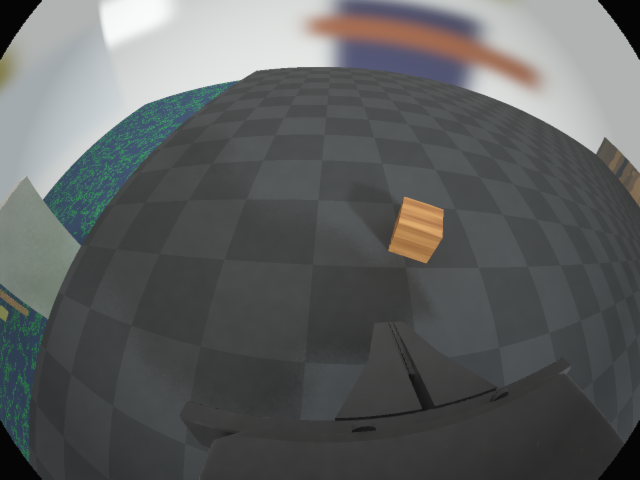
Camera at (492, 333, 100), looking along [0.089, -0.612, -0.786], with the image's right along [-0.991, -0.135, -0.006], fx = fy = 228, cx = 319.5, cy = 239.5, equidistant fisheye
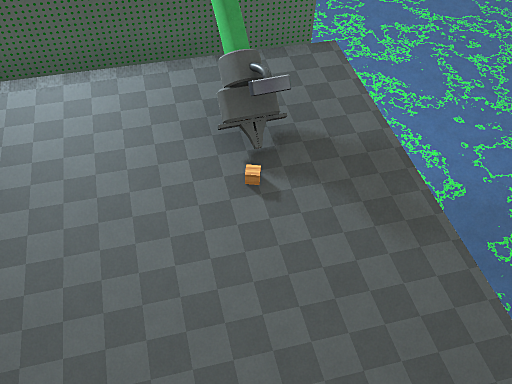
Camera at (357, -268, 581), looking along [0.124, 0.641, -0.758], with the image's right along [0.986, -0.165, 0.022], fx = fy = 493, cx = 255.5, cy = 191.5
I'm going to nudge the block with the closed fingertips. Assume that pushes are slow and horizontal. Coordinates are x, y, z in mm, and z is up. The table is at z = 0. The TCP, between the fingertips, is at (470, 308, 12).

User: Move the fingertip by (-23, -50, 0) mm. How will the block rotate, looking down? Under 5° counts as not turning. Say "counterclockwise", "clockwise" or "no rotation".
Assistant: counterclockwise
